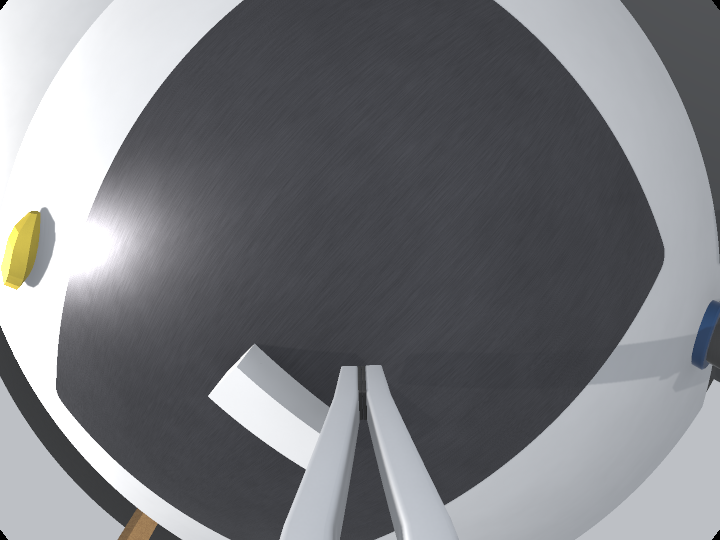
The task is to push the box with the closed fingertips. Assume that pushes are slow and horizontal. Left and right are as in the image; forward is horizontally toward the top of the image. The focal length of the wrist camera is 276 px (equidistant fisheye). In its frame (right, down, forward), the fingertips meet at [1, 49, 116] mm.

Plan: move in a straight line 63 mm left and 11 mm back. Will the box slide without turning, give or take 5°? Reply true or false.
false

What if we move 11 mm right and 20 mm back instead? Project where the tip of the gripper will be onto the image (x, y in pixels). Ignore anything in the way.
[384, 412]

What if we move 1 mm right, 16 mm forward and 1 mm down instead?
[363, 347]

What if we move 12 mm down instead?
[361, 366]

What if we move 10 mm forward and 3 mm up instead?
[362, 364]

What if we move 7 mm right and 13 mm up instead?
[379, 396]
